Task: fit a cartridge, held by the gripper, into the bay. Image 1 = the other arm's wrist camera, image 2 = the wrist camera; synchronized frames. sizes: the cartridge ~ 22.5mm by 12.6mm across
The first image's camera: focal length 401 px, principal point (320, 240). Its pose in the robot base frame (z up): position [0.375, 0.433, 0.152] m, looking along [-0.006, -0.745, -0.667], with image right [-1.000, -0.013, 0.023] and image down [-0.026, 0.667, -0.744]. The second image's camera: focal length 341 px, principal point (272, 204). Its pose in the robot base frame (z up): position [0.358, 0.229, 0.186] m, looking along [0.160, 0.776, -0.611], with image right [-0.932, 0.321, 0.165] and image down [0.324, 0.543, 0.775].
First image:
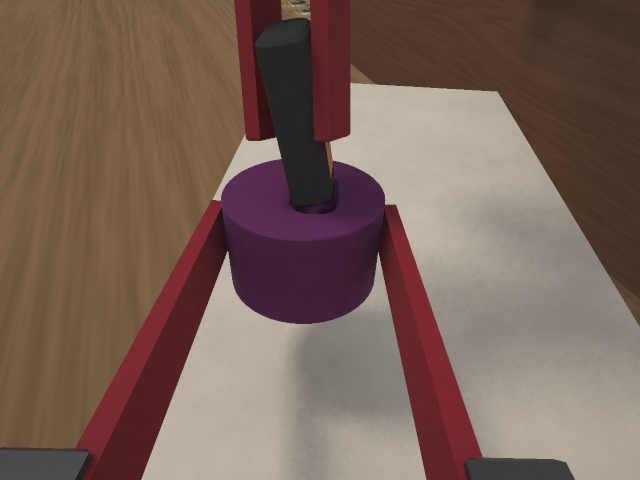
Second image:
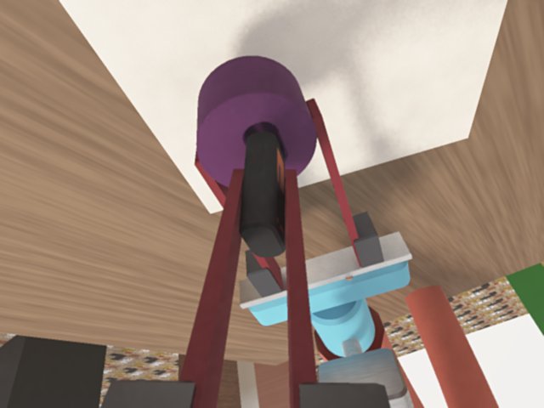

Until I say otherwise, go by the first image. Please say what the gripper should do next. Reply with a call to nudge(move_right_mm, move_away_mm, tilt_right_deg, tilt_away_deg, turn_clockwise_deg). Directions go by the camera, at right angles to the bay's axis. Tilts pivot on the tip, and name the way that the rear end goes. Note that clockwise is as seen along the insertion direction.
nudge(0.3, 0.3, 10, 3, -4)
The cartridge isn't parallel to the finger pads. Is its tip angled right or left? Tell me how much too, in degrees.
0°
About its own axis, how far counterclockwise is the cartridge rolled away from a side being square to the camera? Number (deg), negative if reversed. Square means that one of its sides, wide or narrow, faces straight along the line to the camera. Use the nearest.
-10
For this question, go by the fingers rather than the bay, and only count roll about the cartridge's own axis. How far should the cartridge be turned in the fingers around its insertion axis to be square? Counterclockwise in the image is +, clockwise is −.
-15°
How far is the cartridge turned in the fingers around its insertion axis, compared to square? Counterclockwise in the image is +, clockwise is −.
15°
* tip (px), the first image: (313, 187)
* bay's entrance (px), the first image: (314, 192)
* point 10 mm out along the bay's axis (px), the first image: (315, 163)
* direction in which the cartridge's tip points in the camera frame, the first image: [0.15, 0.76, 0.63]
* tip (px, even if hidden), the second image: (266, 150)
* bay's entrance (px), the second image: (265, 146)
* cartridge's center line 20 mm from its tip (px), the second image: (264, 186)
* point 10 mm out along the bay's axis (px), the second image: (268, 161)
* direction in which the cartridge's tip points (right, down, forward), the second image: [0.01, -0.80, 0.60]
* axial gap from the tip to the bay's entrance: 2.1 mm
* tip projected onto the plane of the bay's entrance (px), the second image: (265, 147)
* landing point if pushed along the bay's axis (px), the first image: (313, 193)
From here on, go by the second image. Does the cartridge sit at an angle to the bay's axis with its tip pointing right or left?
right
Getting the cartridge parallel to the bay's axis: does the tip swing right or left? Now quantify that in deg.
9° left
